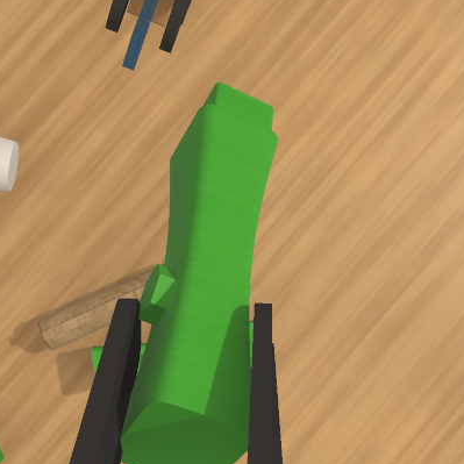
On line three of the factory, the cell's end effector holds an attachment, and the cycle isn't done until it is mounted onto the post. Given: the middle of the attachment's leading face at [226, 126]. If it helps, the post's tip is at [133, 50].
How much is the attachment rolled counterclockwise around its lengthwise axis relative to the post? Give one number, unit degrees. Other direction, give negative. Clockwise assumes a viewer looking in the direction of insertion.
-5.9
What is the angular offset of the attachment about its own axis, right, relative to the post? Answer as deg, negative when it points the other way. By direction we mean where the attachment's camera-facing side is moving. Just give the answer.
5.9
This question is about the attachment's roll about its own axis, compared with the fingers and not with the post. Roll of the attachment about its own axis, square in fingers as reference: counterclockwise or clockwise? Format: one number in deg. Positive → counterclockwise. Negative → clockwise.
-26.4
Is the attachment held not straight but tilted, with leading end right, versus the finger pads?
Yes
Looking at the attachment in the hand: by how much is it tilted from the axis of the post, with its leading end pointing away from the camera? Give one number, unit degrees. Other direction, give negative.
-10.3
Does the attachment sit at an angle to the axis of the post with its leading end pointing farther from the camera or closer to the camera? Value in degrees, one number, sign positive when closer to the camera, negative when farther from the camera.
10.3
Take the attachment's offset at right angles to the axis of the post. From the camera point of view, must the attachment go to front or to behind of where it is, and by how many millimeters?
To front, 6 mm
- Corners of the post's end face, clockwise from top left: [133, 30], [145, 35], [133, 70], [121, 66]
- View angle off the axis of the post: 24.1°
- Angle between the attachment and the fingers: 10.6°
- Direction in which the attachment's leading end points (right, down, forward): [0.08, -0.75, 0.66]
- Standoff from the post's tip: 0.011 m
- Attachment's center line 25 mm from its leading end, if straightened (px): [218, 187]
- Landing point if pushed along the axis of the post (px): [229, 103]
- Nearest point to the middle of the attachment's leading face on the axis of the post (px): [125, 72]
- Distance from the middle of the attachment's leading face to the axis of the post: 0.024 m
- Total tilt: 10.3°
